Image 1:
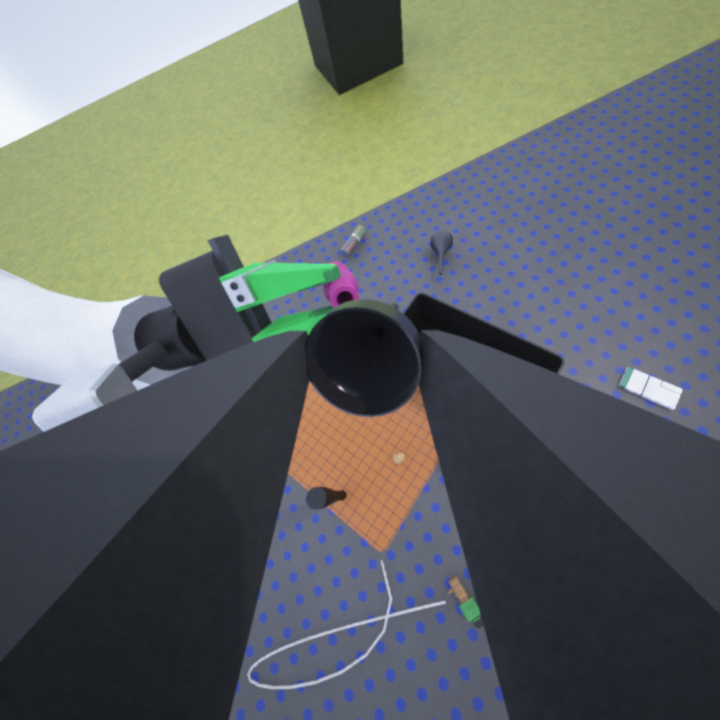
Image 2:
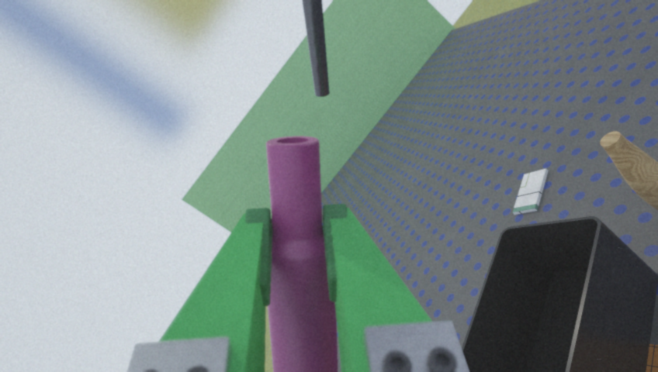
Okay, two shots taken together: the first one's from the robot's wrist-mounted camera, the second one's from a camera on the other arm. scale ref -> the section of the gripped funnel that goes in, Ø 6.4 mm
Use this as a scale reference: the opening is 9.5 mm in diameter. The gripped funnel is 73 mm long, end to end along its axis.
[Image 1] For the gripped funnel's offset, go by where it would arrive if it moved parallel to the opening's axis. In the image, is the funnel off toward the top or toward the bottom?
Bottom

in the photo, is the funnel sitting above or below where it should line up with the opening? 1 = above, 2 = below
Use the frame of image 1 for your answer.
2

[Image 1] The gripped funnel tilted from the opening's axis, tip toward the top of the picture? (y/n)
yes

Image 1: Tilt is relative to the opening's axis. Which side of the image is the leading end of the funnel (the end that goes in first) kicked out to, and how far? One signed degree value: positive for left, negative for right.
-21°

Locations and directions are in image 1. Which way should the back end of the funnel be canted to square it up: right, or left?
It should be canted right.
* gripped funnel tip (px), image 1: (393, 307)
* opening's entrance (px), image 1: (345, 299)
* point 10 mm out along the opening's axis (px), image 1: (346, 303)
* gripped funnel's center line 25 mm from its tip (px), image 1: (385, 321)
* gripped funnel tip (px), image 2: (322, 93)
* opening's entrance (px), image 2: (292, 140)
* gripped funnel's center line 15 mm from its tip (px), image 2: (317, 50)
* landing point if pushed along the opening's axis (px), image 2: (323, 127)
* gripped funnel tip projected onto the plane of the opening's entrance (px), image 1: (389, 302)
